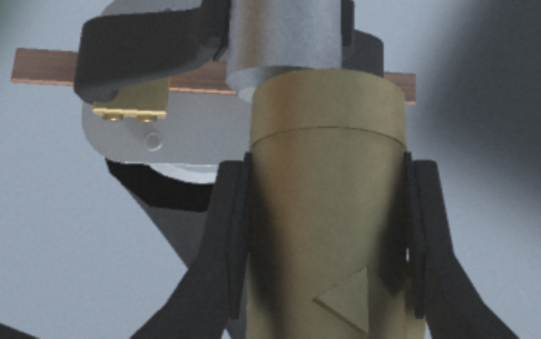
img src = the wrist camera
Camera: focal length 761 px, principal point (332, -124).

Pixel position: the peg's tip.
(283, 95)
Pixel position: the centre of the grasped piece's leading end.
(328, 98)
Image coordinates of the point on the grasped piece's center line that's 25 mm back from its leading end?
(327, 290)
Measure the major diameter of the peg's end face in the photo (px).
90 px
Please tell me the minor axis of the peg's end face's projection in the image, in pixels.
23 px
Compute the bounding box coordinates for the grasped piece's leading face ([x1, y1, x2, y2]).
[252, 67, 404, 124]
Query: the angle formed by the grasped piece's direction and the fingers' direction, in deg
36.0°
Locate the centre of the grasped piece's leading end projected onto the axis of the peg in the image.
(283, 105)
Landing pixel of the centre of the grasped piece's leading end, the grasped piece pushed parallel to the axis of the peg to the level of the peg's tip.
(328, 88)
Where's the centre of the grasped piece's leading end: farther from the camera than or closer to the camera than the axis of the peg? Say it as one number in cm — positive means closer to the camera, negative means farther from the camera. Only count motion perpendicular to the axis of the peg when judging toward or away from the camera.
0.44
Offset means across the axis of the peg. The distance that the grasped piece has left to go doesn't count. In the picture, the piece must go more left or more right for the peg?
More left
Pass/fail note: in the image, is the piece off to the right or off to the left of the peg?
Off to the right
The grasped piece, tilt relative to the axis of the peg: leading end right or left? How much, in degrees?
right, 0.6°
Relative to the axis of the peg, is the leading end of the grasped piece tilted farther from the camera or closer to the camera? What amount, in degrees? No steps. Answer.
farther, 7.2°
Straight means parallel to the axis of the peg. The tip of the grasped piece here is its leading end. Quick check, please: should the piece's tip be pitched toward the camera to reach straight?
Yes
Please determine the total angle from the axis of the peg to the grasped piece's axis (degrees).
7.2°
